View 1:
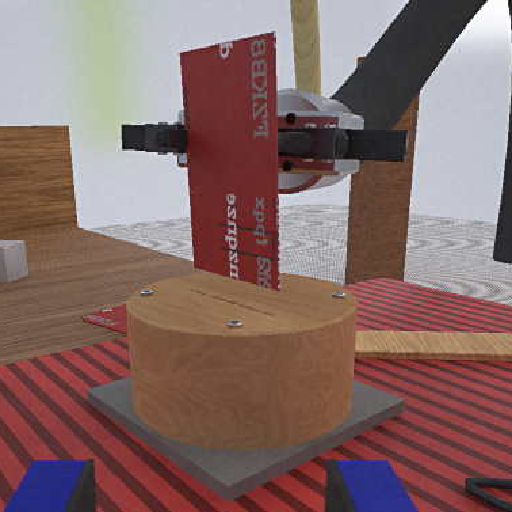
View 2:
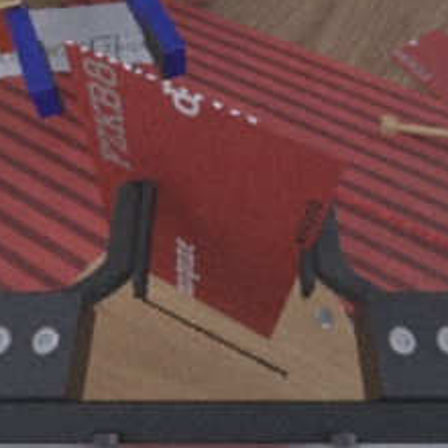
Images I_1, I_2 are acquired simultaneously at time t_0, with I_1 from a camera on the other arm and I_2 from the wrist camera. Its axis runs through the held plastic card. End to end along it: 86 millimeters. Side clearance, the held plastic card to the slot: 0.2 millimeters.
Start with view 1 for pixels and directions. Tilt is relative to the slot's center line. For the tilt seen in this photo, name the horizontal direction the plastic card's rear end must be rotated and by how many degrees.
Right, 2.0°

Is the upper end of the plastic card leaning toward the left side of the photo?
Yes

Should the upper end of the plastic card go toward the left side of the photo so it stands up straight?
No

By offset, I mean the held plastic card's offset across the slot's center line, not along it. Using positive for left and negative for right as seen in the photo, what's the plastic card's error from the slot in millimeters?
-2 mm

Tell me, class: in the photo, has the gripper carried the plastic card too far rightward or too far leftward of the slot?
It has carried it too far rightward.

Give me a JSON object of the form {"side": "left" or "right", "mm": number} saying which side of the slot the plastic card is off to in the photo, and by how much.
{"side": "right", "mm": 2}

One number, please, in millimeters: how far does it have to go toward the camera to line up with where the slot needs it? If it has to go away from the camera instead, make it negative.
-9 mm

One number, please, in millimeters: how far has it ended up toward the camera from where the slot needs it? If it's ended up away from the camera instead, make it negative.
+9 mm
